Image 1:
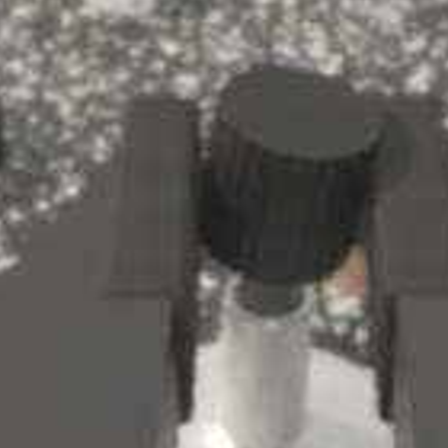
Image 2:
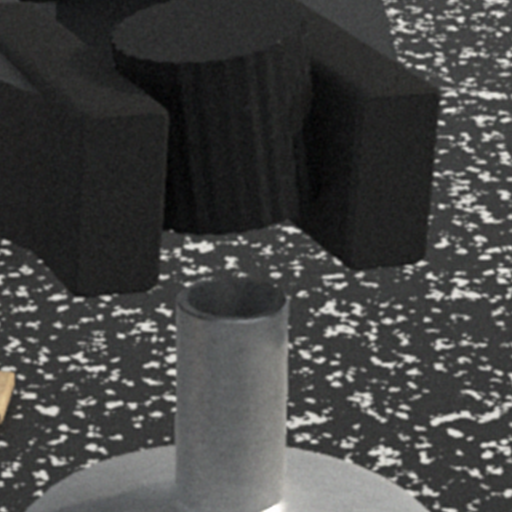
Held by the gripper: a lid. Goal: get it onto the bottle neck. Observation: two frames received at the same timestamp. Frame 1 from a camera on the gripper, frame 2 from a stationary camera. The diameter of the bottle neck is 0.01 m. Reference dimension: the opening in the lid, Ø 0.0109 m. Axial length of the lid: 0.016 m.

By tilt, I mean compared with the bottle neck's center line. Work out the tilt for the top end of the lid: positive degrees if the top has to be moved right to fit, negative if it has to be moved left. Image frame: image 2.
+7°
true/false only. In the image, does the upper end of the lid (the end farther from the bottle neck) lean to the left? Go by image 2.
true
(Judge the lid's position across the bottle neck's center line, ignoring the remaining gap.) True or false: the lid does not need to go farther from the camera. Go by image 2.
True
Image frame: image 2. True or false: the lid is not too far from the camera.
False
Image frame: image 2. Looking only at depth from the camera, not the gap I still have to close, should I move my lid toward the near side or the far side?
Toward the near side.
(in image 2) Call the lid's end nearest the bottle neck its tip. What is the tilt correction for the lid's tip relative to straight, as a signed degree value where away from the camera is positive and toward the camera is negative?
-3°
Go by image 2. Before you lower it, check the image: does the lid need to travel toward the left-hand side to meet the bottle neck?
No
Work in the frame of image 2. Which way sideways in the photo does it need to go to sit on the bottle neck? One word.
right
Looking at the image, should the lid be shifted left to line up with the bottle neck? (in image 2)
No
